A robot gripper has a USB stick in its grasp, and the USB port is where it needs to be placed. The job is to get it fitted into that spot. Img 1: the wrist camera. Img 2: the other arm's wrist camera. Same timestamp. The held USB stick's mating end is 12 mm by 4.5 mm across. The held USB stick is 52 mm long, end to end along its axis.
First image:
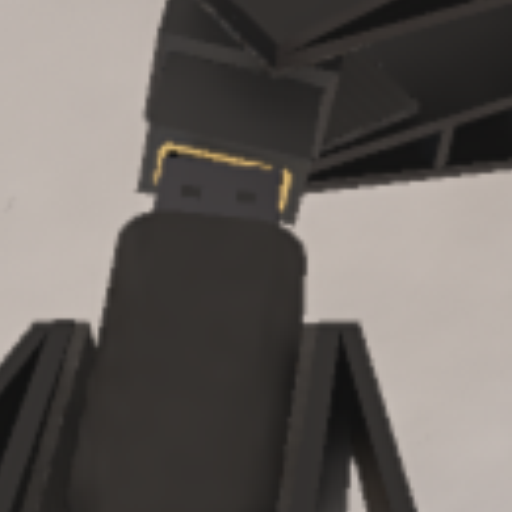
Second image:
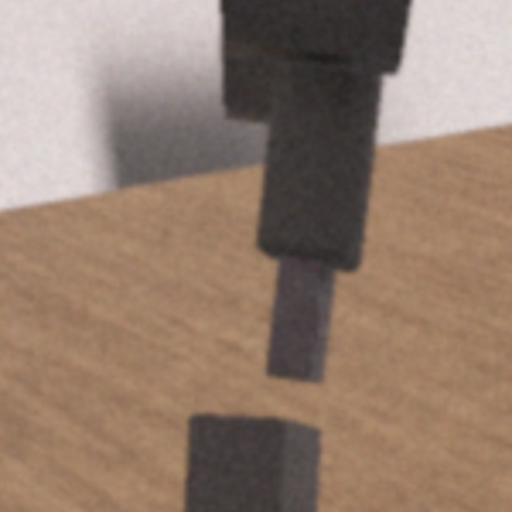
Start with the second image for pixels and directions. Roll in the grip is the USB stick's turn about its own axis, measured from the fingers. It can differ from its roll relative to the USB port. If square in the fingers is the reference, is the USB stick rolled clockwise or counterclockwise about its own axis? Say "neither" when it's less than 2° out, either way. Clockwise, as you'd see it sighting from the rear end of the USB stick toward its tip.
Clockwise
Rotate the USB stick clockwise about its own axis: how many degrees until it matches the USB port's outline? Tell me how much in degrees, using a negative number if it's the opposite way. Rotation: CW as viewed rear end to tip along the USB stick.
6
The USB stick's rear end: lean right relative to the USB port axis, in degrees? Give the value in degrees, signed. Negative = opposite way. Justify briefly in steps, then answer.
Tip at (294, 380)
30 mm back along its center line: (331, 79)
If it were straight, that would be at (311, 81)
The difference has a component of 18.7 px right
At about 10.15 px/mm, that's 18.7 / 10.15 = 1.8 mm
Its rear end leans asin(1.8 / 30) = 3° that way, so its tip points left
Answer: 3
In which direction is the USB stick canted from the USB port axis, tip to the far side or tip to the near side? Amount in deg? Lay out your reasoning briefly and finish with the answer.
Tip at (294, 380)
30 mm back along its center line: (331, 79)
If it were straight, that would be at (311, 81)
The difference has a component of 5.7 px to the near side
At about 2.82 px/mm, that's 5.7 / 2.82 = 2.0 mm
Its rear end leans asin(2.0 / 30) = 4° that way, so its tip points to the far side
Answer: 4° to the far side
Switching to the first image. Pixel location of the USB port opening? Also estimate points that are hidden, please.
(222, 178)
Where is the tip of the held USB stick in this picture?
(221, 179)
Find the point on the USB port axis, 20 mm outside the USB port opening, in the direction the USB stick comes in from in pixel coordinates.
(194, 310)
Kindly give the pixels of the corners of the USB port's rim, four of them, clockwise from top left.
(167, 147), (285, 174), (276, 207), (160, 182)
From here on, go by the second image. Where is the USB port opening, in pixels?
(259, 420)
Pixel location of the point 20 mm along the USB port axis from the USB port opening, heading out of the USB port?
(270, 221)
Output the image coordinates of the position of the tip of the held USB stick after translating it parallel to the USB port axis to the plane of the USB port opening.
(292, 422)
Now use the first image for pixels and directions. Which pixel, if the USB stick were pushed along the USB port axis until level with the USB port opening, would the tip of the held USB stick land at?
(226, 153)
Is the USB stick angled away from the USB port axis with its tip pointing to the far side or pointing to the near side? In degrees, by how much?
4° to the far side
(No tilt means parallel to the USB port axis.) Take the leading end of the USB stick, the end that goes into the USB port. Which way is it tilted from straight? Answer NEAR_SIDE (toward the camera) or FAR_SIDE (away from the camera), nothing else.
FAR_SIDE
